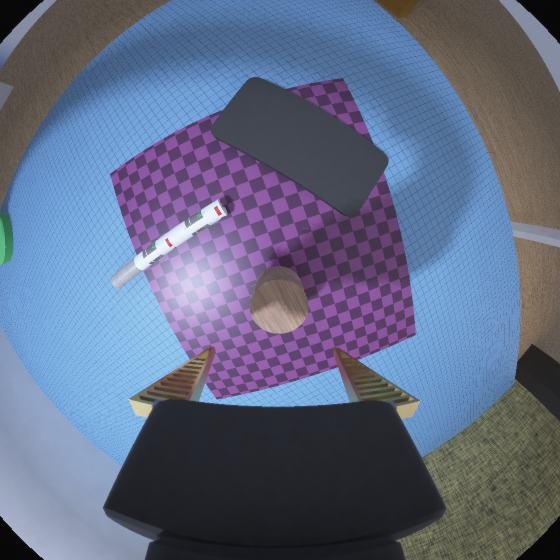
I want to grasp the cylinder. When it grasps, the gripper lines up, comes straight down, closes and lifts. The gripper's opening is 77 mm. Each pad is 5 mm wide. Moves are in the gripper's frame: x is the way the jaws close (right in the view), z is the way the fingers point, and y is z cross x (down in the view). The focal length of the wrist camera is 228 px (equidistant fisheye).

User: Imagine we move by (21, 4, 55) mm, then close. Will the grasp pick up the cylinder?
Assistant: No.

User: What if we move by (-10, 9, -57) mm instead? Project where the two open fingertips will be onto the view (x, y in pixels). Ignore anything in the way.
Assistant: (175, 423) and (335, 429)

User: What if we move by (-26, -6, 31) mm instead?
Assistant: (192, 319) and (291, 321)

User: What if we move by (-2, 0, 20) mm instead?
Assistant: (219, 334) and (325, 335)

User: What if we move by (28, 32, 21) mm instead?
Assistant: (261, 369) and (355, 366)

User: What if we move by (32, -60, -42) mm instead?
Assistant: (257, 278) and (435, 280)

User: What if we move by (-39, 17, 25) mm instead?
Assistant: (179, 346) and (273, 351)

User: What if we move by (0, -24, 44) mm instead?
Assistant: (225, 292) and (323, 293)

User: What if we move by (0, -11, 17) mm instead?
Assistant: (219, 323) and (329, 323)
